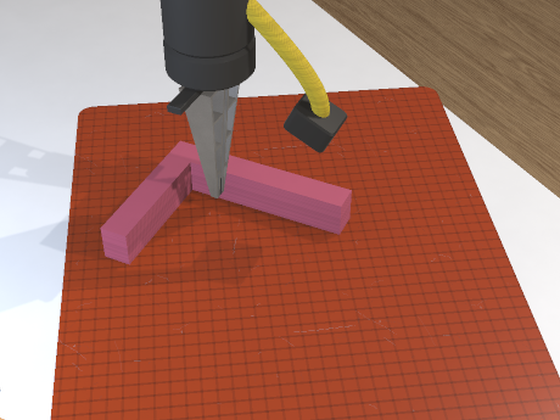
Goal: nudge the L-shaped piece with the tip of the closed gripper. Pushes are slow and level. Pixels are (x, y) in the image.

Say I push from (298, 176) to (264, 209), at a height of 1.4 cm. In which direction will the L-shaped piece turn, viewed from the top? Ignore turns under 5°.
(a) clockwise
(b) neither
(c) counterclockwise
a
